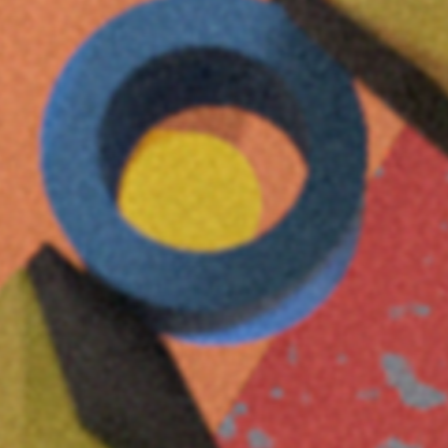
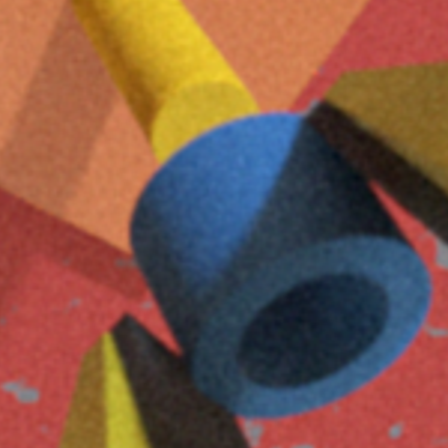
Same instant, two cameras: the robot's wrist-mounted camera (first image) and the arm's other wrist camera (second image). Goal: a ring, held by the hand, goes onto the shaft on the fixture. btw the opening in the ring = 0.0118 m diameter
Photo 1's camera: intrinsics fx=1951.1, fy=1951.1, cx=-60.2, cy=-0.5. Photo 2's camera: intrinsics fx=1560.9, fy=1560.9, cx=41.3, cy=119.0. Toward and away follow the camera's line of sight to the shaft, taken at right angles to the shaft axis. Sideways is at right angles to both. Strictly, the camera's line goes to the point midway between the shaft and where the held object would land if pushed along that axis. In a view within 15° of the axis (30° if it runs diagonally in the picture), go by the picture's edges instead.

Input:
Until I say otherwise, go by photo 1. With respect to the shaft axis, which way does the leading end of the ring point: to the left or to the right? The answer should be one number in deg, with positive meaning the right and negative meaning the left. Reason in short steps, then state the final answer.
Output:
Leading end at [214, 198]
10 mm back along its center line: [205, 161]
If it were straight, that would be at [228, 206]
The difference has a component of 22.2 px to the left
At about 17.48 px/mm, that's 22.2 / 17.48 = 1.3 mm
Its rear end leans asin(1.3 / 10) = 7° that way, so its leading end points to the right
Answer: 7

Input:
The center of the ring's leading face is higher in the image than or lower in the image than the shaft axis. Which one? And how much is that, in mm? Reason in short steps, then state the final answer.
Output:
Leading end at [214, 198], shaft at [191, 202]
Gap along the axis ≈ 11.3 mm
Pushed straight on, it lands at [201, 191]
Its miss has a component of 10.6 px toward the top of the picture
Scale that way ≈ 14.7 px/mm
Offset = 10.6 / 14.7 = 0.7 mm
Answer: 0.7 mm higher

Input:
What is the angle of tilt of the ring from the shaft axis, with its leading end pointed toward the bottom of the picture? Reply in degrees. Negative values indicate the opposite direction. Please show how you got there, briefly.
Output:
Leading end at [214, 198]
10 mm back along its center line: [205, 161]
If it were straight, that would be at [228, 206]
The difference has a component of 44.5 px toward the top of the picture
At about 17.43 px/mm, that's 44.5 / 17.43 = 2.6 mm
Its rear end leans asin(2.6 / 10) = 15° that way, so its leading end points toward the bottom of the picture
Answer: 15
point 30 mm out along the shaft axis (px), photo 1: [230, 227]
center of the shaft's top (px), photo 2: [207, 132]
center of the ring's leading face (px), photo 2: [238, 203]
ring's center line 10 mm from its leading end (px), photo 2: [291, 294]
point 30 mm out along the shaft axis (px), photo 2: [332, 323]
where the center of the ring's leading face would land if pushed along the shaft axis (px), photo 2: [198, 140]

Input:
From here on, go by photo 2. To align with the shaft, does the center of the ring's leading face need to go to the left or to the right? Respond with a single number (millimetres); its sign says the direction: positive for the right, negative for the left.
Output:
0.9

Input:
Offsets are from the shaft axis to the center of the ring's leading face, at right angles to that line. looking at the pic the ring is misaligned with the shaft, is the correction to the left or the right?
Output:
to the right
